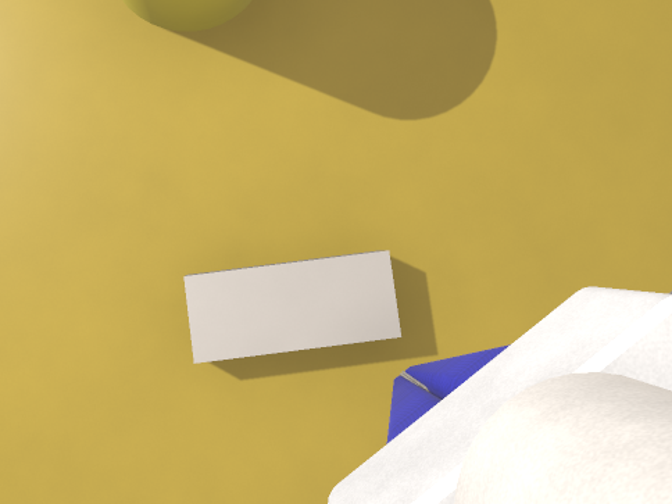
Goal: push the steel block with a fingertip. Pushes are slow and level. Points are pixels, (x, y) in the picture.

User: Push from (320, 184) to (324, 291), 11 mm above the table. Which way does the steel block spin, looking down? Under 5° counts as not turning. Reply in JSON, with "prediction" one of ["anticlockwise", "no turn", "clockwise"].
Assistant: {"prediction": "clockwise"}
